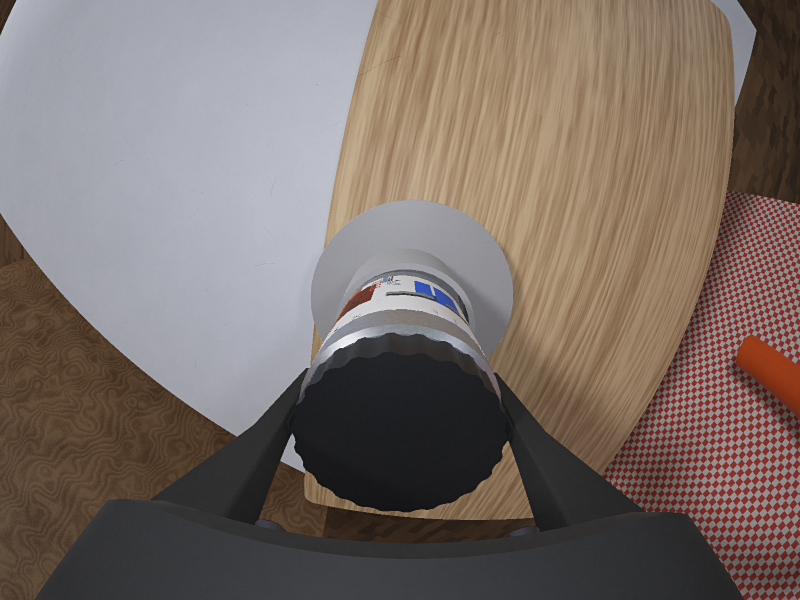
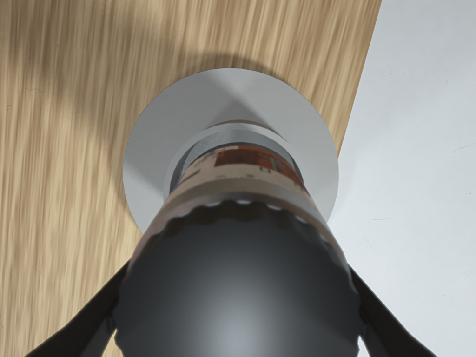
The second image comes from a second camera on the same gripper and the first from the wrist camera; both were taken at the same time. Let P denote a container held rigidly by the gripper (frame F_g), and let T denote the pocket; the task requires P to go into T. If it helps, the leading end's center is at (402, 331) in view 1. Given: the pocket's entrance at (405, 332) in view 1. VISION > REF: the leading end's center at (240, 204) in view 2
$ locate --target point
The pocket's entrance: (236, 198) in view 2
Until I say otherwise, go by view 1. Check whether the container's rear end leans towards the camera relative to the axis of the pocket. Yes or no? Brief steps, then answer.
If it were straight, the container would be seen about 26° from end-on
It's seen about 22° from end-on
Its rear end leans 26 - 22 = 4° towards the camera, so its leading end points away from the camera
So: yes
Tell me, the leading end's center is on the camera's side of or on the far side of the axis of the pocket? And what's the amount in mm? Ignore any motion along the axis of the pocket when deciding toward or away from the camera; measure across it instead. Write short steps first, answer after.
View 1: leading end at (402, 331), pocket at (405, 332)
View 2: leading end at (240, 204), pocket at (236, 198)
Let g be the gap along the axis, d the offset away from view 1's camera, and s the offset to the right in view 1
s ≈ -1.8 mm
In view 1 it looks -0.6 mm out along the axis: 0.44 g + 0.9 d + 0.01 s = -0.6
In view 2 it looks 3.2 mm out along the axis: 0.27 g - 0.95 d + 0.15 s = 3.2
Solving: g = 3.9 mm, d = -2.5 mm
So: 2.5 mm to the camera's side
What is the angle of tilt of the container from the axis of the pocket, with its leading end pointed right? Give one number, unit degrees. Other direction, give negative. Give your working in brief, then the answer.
Leading end at (402, 331)
50 mm back along its center line: (400, 379)
If it were straight, that would be at (403, 386)
The difference has a component of 2.0 px left
At about 2.58 px/mm, that's 2.0 / 2.58 = 0.8 mm
Its rear end leans asin(0.8 / 50) = 1° that way, so its leading end points right
So: 1
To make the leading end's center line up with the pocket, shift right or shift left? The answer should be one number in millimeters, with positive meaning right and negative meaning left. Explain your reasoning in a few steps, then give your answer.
Leading end at (402, 331), pocket at (405, 332)
Gap along the axis ≈ 3.9 mm
Pushed straight in, it lands at (401, 328)
Its miss has a component of 3.3 px left
Scale that way ≈ 1.85 px/mm
Offset = 3.3 / 1.85 = 1.8 mm
So: 1.8
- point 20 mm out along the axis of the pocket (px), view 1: (406, 350)
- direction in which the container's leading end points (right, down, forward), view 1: [0.01, -0.28, 0.96]
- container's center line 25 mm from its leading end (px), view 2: (239, 225)
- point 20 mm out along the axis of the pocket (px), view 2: (235, 210)
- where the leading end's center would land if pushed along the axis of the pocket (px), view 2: (240, 202)
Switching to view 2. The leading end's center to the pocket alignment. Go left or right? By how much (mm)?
2.1 mm left
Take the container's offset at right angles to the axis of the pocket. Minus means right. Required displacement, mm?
2.1 mm
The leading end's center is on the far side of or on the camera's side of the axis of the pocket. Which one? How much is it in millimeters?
2.2 mm to the far side
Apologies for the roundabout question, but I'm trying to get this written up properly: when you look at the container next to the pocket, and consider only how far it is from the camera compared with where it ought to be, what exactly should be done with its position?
Move it closer to the camera
